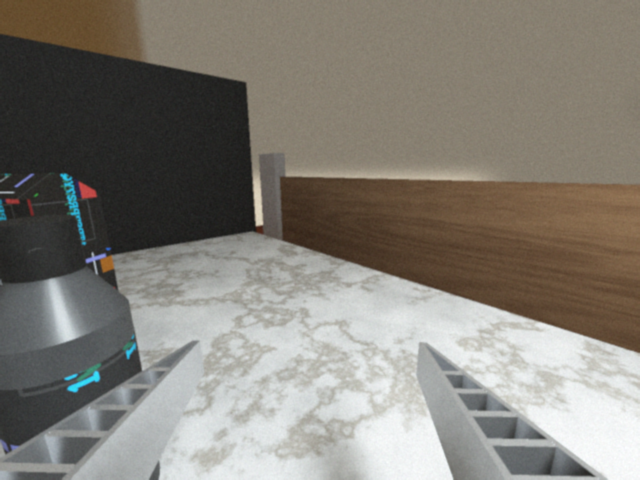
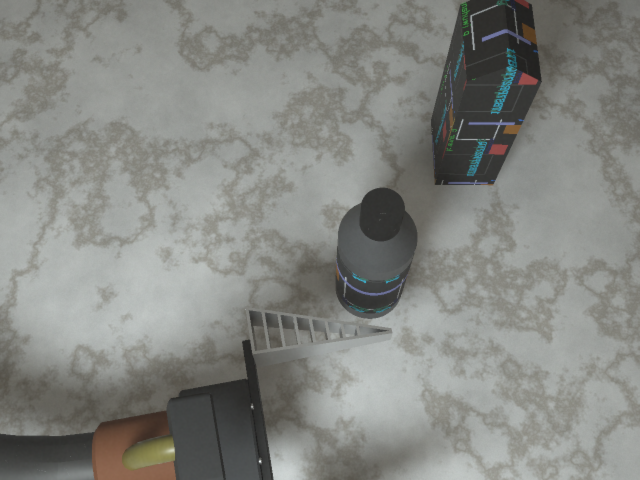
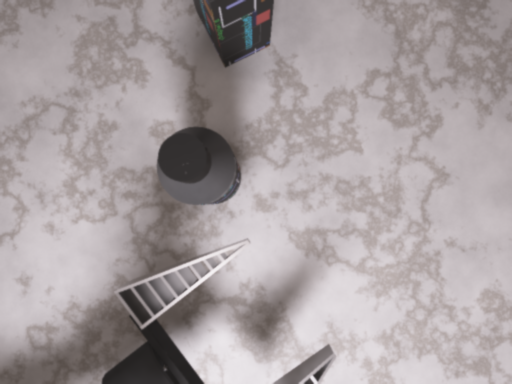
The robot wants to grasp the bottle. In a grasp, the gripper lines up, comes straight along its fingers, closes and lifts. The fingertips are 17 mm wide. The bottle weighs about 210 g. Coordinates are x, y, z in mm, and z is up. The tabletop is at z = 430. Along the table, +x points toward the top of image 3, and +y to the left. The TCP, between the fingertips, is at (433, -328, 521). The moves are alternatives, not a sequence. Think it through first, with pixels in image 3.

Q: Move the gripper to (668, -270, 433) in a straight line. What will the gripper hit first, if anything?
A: Path of the gripper's tip: (290, 295) to (224, 38)
Height above the table: 91 mm to 3 mm
After 37 mm, a finger hits the bottle at (212, 202).
Answer: The bottle

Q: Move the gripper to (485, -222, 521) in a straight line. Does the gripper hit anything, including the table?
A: Path of the gripper's tip: (290, 295) to (148, 225)
Height above the table: 91 mm to 91 mm
Nothing is in the way.
Answer: No

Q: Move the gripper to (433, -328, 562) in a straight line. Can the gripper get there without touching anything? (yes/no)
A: Path of the gripper's tip: (290, 295) to (297, 312)
Height above the table: 91 mm to 132 mm
Nothing is in the way.
Answer: yes

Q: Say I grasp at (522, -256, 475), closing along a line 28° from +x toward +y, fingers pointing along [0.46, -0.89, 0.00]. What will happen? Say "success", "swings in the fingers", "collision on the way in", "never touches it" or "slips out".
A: Open fingertips: (178, 130) and (229, 229)
Their height above the table: 45 mm
Way in: clear.
The fingers overlap it by 21 mm from their tips.
Width at the pads: 52 mm
Once gripped, the pads press on it about 15° from head-on.
Weight: about 210 g
Center of mass: (204, 171)
The pads can hold that.
Answer: success

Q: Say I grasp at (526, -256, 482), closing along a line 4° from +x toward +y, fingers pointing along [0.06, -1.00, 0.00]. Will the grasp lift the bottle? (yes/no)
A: Open fingertips: (199, 118) and (206, 231)
Their height above the table: 52 mm
Way in: clear.
The fingers overlap it by 24 mm from their tips.
Width at the pads: 54 mm
Once gripped, the pads press on it about 10° from head-on.
Weight: about 210 g
Center of mass: (204, 171)
The pads can hold that.
Answer: yes

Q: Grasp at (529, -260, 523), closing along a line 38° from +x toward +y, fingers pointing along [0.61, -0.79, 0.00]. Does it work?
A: Open fingertips: (159, 115) and (239, 218)
Their height above the table: 93 mm
Way in: clear.
The fingers overlap it by 28 mm from their tips.
Width at the pads: 54 mm
Once gripped, the pads press on it head-on.
Weight: about 210 g
Center of mass: (204, 171)
The pads can hold that.
Answer: Yes
